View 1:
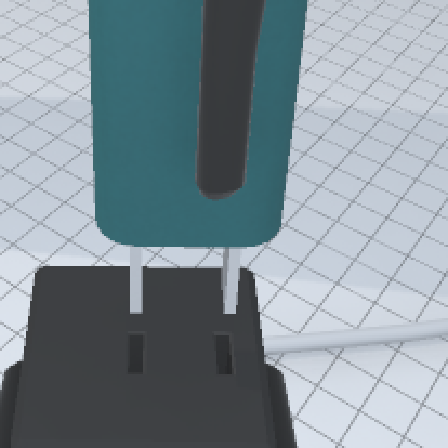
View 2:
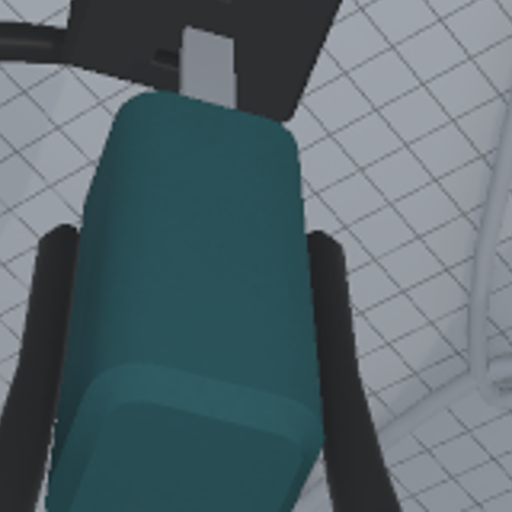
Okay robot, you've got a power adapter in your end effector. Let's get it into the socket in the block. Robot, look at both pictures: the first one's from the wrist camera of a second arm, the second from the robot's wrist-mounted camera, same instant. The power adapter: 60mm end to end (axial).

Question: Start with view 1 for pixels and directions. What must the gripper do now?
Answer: It's lined up and straight, so guide it straight in.
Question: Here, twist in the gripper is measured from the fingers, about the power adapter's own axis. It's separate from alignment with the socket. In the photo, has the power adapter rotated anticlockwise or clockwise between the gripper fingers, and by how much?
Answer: It has rotated 17° clockwise between the fingers.
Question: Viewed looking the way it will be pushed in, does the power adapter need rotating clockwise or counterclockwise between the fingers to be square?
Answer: counterclockwise
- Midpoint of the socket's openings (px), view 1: (179, 352)
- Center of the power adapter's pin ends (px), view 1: (182, 297)
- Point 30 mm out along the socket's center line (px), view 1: (186, 195)
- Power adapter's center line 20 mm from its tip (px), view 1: (186, 187)
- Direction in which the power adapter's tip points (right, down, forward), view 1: [0.00, 0.83, 0.55]
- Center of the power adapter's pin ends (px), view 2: (192, 76)
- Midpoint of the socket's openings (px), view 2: (193, 25)
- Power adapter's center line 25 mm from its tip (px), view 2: (189, 212)
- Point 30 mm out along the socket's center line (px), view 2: (190, 174)
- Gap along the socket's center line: 0.0114 m
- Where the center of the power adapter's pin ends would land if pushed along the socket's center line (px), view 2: (193, 25)
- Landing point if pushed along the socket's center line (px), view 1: (179, 352)
